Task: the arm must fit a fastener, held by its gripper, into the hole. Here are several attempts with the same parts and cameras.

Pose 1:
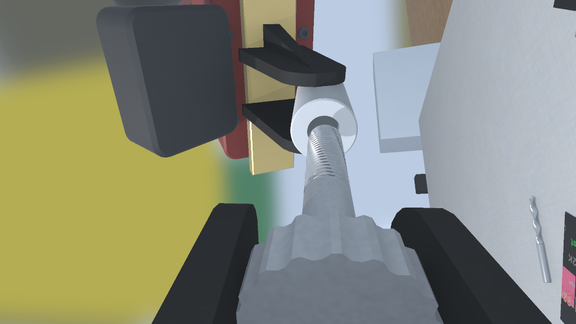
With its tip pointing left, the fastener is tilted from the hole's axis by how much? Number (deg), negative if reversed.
-1

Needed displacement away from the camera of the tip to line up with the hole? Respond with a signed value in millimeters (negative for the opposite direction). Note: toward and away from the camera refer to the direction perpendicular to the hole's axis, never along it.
0.2

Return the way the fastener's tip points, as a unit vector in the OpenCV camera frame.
[0.09, -0.41, 0.91]

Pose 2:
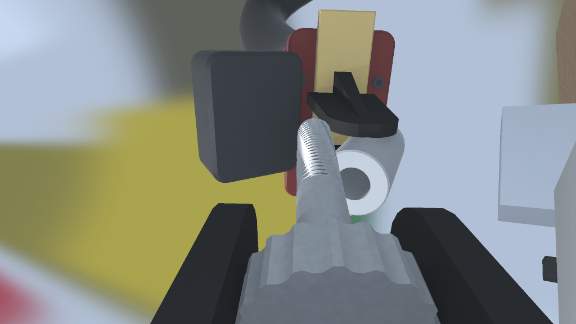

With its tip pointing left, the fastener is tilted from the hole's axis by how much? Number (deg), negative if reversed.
22

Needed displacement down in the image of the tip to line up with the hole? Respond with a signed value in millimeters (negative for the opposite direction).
12.0

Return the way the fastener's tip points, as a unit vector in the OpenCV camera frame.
[0.03, -0.46, 0.89]
